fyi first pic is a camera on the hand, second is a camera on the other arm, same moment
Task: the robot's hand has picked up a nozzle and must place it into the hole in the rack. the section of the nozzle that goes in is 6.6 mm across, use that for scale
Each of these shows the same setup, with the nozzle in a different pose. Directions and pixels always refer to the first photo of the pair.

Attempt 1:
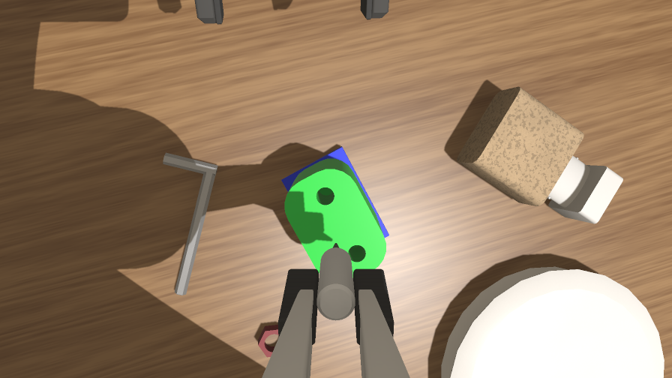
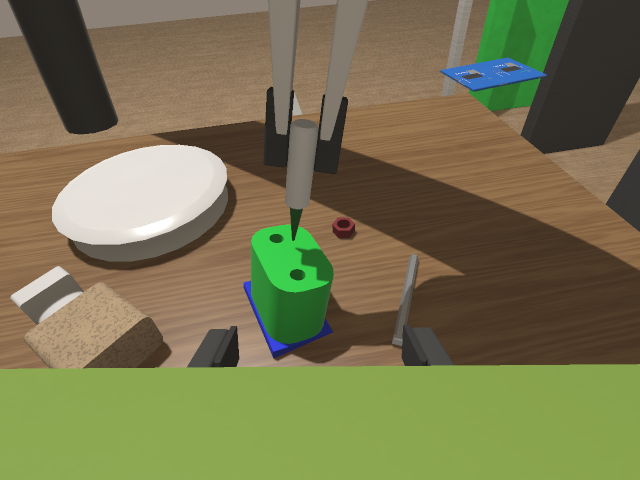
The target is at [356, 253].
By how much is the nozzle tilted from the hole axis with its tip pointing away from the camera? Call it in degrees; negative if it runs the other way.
0.0

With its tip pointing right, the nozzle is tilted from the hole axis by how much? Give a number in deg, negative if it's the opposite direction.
0.0
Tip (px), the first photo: [336, 244]
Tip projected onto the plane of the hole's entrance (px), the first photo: [336, 241]

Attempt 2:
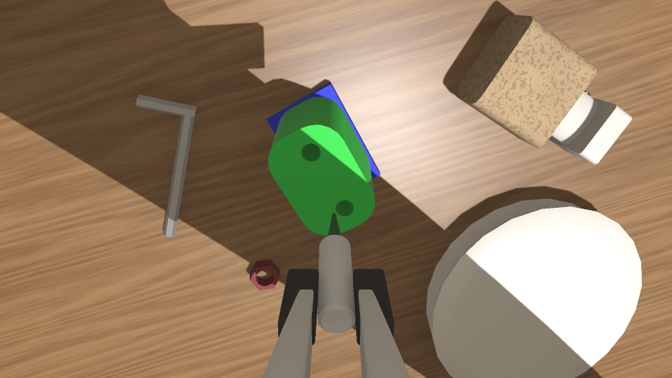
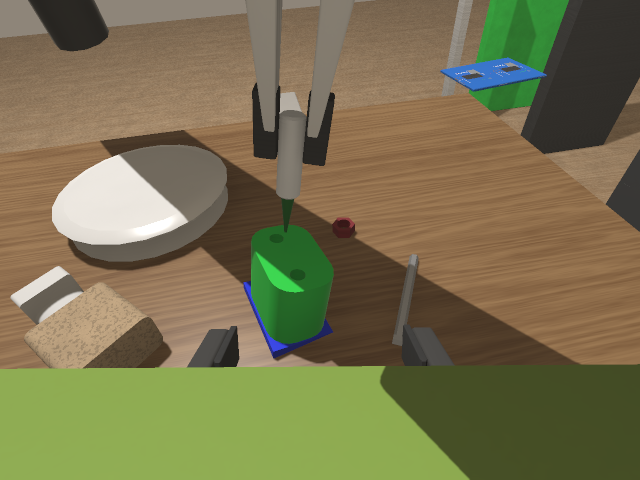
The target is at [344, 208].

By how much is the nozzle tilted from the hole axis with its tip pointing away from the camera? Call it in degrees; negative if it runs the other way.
-2.4

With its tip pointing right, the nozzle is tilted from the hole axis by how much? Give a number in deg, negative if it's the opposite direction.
-0.9
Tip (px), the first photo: [334, 214]
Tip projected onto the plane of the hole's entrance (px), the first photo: [334, 208]

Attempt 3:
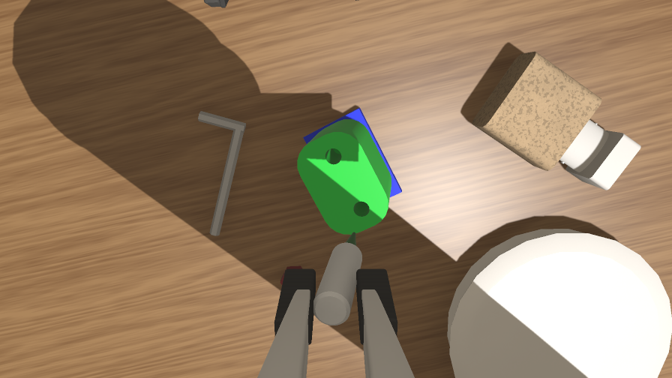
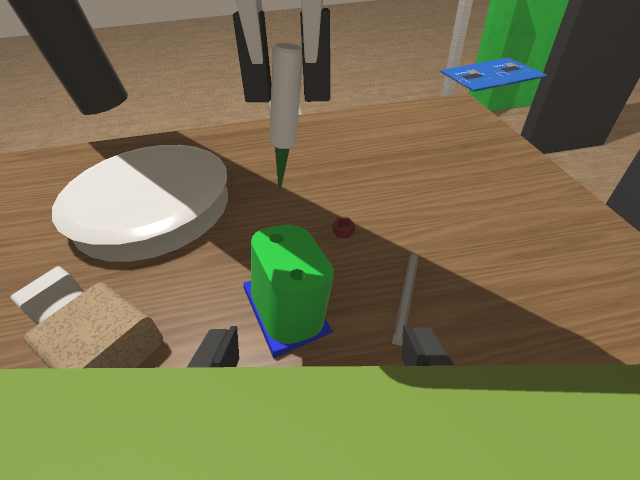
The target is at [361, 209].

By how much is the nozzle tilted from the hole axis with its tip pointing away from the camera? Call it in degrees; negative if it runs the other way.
0.0

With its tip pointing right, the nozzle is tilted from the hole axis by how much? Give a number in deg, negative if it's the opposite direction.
-0.1
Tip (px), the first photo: [354, 233]
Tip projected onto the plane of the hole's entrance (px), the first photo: [361, 209]
